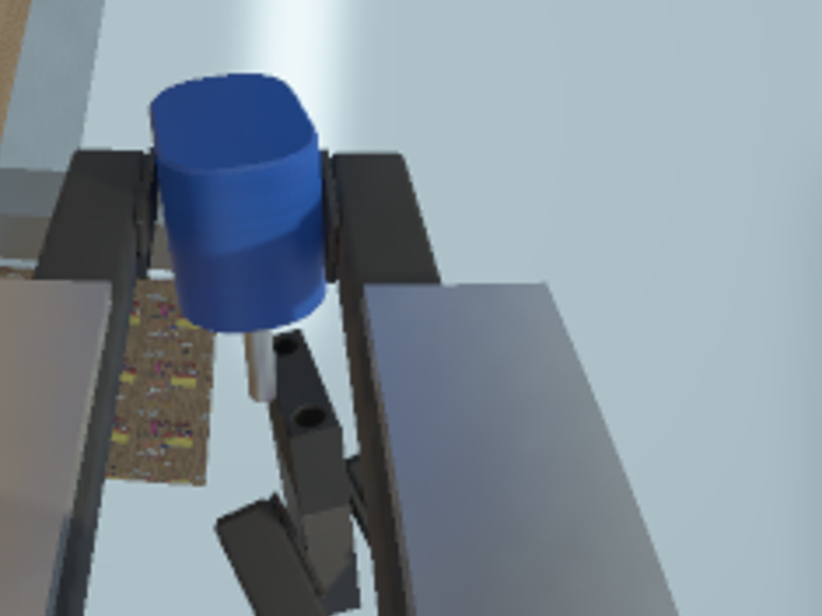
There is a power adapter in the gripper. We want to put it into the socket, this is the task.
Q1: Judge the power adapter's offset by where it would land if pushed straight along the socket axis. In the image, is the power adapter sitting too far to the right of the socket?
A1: No
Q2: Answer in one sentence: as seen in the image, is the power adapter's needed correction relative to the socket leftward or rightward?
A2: Its needed correction is rightward.
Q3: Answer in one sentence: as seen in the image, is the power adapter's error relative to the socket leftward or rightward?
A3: Its error is leftward.
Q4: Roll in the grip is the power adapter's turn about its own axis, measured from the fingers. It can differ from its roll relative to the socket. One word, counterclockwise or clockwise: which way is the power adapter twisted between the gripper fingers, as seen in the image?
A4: counterclockwise
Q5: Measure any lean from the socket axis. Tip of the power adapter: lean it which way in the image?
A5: Right
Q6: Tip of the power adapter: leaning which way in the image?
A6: Left
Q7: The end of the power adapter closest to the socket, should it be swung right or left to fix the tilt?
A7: It should be swung right.
